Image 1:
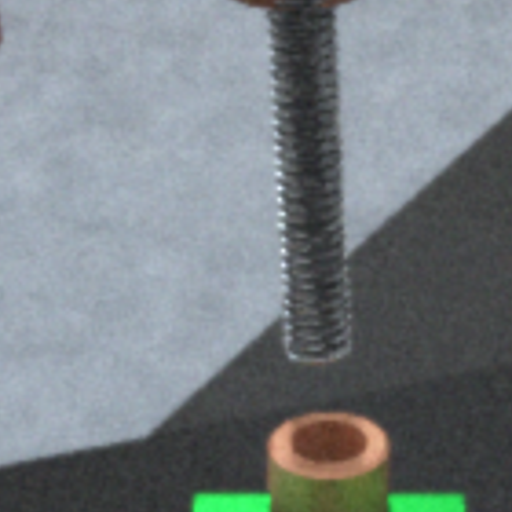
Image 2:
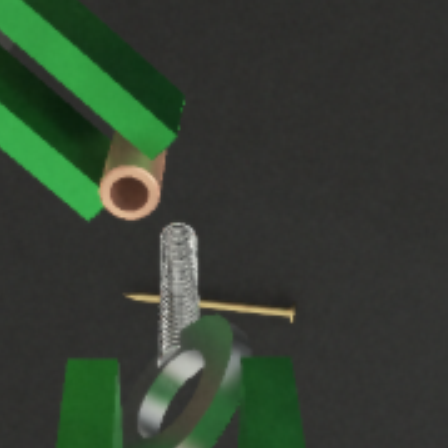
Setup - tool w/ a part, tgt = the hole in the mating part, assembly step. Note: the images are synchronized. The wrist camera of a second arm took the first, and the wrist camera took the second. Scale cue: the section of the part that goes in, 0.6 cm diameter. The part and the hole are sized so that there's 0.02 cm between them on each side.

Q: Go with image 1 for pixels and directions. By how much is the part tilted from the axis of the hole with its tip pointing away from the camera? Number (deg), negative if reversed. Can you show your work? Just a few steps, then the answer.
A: If it were straight, the part would be seen about 61° from end-on
It's seen about 63° from end-on
Its rear end leans 63 - 61 = 2° away from the camera, so its tip points towards the camera
So: -2
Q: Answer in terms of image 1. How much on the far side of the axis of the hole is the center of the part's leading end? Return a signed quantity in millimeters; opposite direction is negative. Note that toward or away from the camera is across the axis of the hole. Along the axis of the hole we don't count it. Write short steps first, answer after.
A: Image 1: tip at (317, 351), hole at (329, 441)
Image 2: tip at (178, 237), hole at (129, 194)
Let g be the gap along the axis, d the offset away from image 1's camera, and s the offset to the right in image 1
s ≈ -0.9 mm
In image 1 it looks 7.9 mm out along the axis: 0.84 g + 0.54 d = 7.9
In image 2 it looks 9.3 mm across the axis (right is positive): 0.86 d - 0.52 s = 9.3
Solving: g = 2.8 mm, d = 10.3 mm
So: +10.3
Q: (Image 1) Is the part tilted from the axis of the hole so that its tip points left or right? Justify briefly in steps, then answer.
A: Tip at (317, 351)
20 mm back along its center line: (307, 132)
If it were straight, that would be at (317, 136)
The difference has a component of 10.1 px left
At about 12.26 px/mm, that's 10.1 / 12.26 = 0.8 mm
Its rear end leans asin(0.8 / 20) = 2° that way, so its tip points right
So: Right
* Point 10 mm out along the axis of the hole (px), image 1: (329, 334)
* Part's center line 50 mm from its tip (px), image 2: (181, 436)
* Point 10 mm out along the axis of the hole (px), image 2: (123, 223)
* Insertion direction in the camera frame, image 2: [0.06, -0.55, 0.84]
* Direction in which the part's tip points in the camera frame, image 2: [0.00, -0.55, 0.84]
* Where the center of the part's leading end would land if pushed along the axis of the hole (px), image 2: (179, 229)
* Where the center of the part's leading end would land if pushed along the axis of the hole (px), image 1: (318, 378)
